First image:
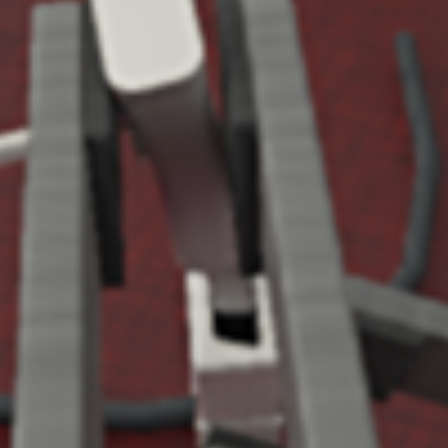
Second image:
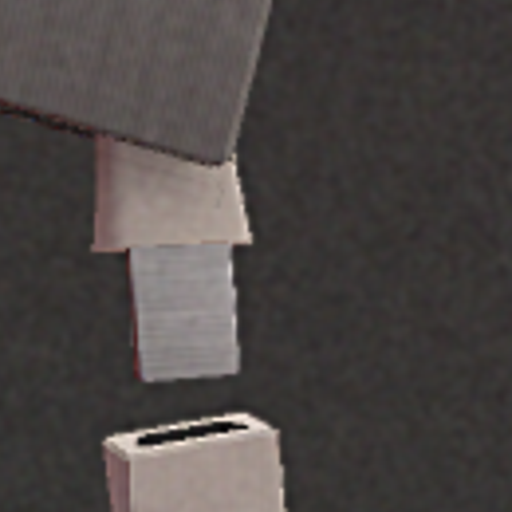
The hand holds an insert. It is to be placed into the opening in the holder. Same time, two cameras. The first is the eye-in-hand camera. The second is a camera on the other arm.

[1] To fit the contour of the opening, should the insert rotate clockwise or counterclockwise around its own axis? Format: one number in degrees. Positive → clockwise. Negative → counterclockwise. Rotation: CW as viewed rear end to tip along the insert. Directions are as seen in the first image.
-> +7
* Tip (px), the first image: (228, 273)
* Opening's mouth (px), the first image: (233, 299)
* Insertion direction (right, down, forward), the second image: [0.09, 0.94, 0.34]
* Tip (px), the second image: (183, 377)
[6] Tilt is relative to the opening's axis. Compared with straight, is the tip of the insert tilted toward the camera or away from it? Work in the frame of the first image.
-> The tip is tilted 4° toward the camera.
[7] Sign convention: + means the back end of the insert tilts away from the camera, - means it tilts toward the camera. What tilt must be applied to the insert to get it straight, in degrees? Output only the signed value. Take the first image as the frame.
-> -4
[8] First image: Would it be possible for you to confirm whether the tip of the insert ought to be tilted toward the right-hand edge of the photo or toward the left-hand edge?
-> It ought to be tilted toward the left-hand edge.
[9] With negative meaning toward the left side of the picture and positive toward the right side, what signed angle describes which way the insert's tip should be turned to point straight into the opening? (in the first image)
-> -9°
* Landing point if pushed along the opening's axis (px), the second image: (189, 431)
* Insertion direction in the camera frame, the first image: [0.01, 0.58, 0.82]
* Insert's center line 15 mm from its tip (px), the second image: (166, 164)
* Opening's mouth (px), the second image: (188, 432)
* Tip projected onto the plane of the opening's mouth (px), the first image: (229, 297)
